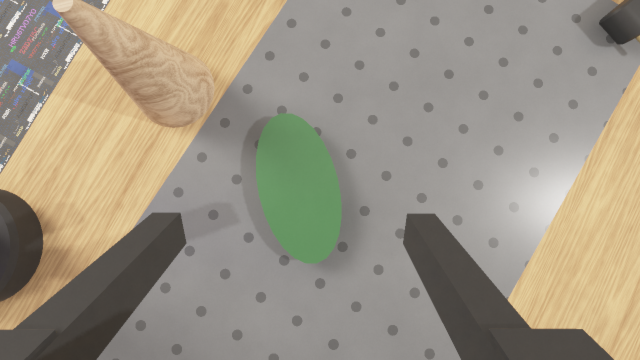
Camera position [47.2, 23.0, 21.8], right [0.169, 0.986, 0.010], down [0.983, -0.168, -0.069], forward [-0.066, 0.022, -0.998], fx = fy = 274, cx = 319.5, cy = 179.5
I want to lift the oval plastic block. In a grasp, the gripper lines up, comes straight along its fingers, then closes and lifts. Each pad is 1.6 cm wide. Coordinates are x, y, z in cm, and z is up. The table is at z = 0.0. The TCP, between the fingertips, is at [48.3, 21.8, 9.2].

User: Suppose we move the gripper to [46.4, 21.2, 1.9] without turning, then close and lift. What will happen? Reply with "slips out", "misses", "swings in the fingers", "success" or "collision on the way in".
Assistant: misses

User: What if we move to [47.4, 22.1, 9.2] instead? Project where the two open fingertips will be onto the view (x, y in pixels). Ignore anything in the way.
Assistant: [189, 205] and [407, 205]

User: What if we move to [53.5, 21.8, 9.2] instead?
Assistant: [201, 346] and [426, 346]

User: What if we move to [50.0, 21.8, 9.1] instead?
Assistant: [191, 265] and [410, 265]

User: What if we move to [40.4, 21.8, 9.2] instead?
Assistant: [162, 60] and [372, 62]
